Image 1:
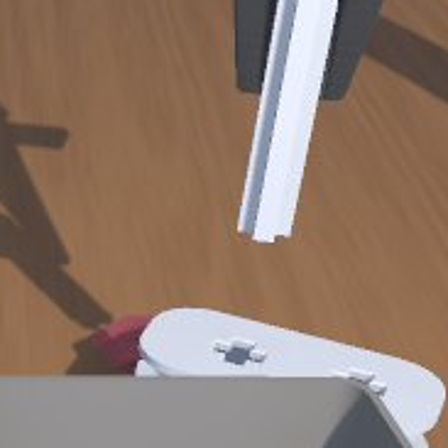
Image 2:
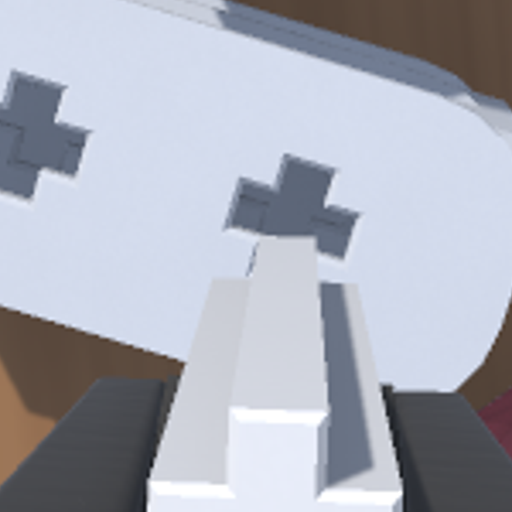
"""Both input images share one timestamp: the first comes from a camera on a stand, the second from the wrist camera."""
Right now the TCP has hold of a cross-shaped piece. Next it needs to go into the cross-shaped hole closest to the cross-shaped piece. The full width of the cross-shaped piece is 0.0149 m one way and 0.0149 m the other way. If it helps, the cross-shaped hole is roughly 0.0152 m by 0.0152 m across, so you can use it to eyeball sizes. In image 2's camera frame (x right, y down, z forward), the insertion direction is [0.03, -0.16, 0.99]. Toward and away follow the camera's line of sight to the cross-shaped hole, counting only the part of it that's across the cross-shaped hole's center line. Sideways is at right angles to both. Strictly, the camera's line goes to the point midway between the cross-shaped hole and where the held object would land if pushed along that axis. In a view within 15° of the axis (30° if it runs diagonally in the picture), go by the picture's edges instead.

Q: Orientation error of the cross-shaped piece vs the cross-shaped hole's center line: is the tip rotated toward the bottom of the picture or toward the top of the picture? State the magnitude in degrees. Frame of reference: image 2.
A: 5 degrees down

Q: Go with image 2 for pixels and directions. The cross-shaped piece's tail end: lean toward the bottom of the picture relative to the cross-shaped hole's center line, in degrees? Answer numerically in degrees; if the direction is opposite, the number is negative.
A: -5

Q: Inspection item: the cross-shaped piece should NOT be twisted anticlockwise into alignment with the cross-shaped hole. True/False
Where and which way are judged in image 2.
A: True

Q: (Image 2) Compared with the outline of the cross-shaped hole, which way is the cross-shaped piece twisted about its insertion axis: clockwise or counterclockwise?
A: It's twisted counterclockwise.

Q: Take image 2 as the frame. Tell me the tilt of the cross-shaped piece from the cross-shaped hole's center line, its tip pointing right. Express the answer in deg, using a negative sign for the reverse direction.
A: -1

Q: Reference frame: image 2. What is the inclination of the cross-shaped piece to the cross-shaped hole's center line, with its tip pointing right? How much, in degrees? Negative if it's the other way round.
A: -1
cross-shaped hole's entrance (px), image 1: (238, 350)
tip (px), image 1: (263, 230)
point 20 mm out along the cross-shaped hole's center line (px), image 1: (249, 295)
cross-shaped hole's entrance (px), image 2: (293, 223)
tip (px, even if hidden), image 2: (283, 307)
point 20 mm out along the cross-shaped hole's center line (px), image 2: (289, 259)
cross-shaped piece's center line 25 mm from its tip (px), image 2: (281, 353)
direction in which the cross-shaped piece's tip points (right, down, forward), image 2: [0.00, -0.08, 1.00]
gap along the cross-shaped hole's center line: 42 mm
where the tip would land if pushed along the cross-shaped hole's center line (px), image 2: (293, 223)
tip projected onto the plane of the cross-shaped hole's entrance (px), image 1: (238, 350)
